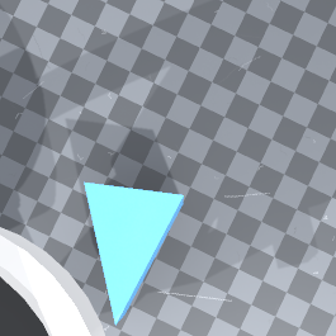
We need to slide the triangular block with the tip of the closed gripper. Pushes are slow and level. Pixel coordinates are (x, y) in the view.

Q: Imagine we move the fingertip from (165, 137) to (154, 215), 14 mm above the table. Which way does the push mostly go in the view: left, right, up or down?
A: down

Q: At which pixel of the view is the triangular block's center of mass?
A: (132, 235)

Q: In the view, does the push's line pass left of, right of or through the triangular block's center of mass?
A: Right of it

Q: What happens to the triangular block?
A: It slides, and turns clockwise by about 25° (seen from above).
